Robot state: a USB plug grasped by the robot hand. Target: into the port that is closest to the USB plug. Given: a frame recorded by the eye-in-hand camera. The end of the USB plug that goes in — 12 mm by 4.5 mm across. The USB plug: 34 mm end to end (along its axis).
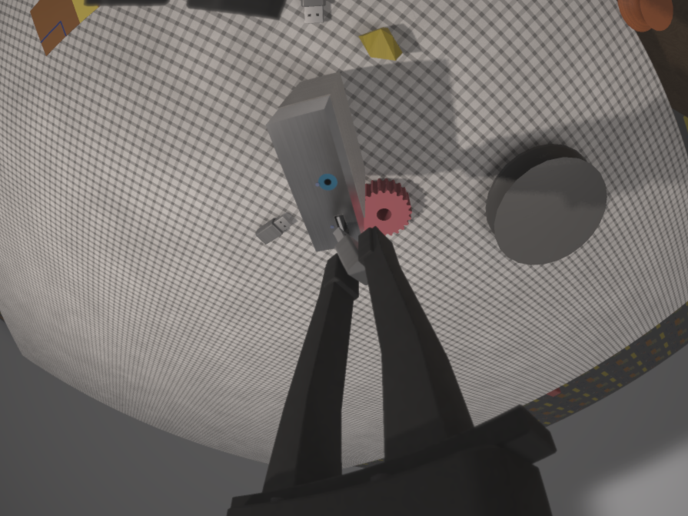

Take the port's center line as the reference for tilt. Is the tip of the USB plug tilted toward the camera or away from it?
away
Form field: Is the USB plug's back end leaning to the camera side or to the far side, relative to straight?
The back end leans 8.3° to the camera side.
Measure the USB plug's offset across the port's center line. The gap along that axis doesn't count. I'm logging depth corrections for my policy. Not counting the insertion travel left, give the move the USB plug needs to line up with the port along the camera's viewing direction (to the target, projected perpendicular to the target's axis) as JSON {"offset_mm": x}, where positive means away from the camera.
{"offset_mm": -5}
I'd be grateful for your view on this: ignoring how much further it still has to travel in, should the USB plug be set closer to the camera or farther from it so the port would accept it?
closer
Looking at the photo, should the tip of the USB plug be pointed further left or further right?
It should be pointed further right.
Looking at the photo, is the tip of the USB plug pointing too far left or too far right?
It's pointing too far left.
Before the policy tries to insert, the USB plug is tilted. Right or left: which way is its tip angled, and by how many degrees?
Left, 18.6 degrees
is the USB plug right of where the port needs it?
yes
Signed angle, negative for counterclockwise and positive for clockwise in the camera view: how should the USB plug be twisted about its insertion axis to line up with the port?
28.3°
